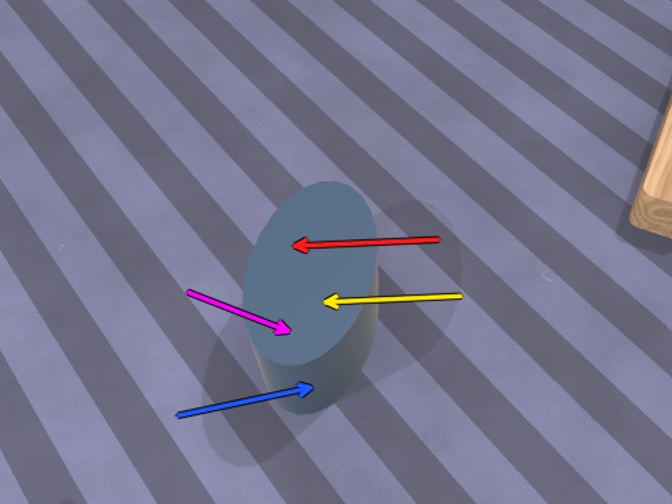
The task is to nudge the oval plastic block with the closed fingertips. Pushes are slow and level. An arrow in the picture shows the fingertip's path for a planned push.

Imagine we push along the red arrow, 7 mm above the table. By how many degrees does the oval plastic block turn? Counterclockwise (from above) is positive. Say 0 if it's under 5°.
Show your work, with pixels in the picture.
The push goes from (437, 239) to (295, 245).
In the picture, it goes mostly left.
The center of mass is at (316, 296). Projected to the push's height, it's at (319, 315).
The push's line passes above the center of mass.
Pushing left, above the center of mass, turns it counterclockwise.
Answer: 57
